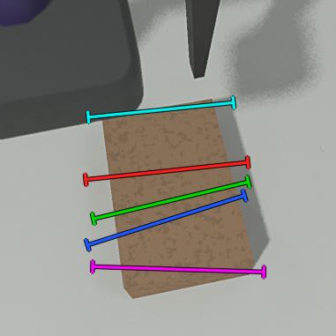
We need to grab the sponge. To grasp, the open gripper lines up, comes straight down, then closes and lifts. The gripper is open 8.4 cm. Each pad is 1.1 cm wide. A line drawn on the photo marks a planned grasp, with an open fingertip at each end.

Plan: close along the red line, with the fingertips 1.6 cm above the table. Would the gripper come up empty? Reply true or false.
false
